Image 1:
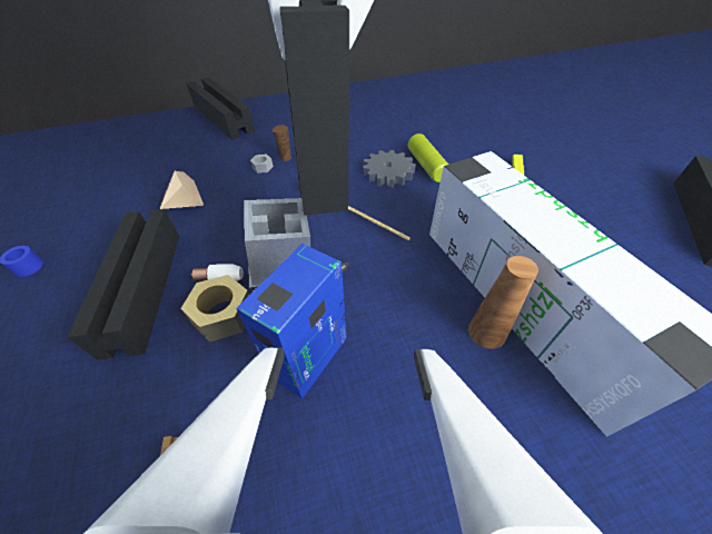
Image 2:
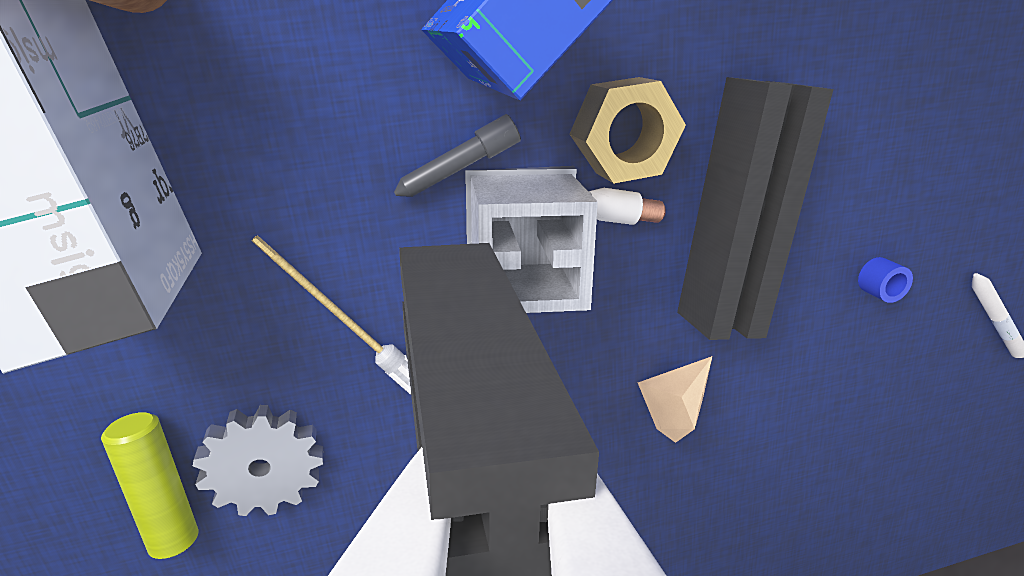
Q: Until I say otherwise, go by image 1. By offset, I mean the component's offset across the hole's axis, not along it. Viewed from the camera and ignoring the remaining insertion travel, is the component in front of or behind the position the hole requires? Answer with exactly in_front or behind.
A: behind

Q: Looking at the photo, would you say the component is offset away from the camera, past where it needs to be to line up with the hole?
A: Yes

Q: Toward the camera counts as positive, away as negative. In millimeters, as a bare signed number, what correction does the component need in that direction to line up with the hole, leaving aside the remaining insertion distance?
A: 8.5

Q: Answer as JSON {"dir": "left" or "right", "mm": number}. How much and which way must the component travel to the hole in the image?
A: {"dir": "left", "mm": 33.8}

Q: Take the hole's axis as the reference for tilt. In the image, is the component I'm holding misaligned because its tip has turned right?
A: Yes

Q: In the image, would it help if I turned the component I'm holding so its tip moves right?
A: No
